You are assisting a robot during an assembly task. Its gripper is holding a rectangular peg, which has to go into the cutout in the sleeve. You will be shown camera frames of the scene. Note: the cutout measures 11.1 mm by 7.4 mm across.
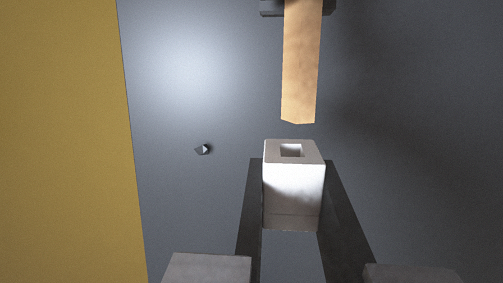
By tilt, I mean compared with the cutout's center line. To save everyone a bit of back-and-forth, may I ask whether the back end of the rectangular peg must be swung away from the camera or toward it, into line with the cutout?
Toward

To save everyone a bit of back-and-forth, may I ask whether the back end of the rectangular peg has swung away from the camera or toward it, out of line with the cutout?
Away

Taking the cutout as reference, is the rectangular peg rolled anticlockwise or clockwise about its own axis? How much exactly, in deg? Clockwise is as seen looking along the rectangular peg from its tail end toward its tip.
anticlockwise, 24°

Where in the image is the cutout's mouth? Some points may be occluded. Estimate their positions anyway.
(291, 150)

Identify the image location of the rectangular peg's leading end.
(296, 120)

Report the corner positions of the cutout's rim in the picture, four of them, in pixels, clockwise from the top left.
(279, 143), (300, 144), (305, 157), (280, 156)

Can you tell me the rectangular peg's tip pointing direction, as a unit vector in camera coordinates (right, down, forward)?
[0.00, 0.97, 0.25]

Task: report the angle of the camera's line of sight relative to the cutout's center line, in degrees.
68°

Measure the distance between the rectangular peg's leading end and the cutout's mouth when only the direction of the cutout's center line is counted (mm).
10.2 mm

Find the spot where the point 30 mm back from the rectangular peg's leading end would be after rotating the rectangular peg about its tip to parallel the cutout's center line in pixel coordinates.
(303, 10)

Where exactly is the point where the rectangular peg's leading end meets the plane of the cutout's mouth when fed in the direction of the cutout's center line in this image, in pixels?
(294, 151)

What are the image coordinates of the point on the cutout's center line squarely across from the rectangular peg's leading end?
(293, 119)
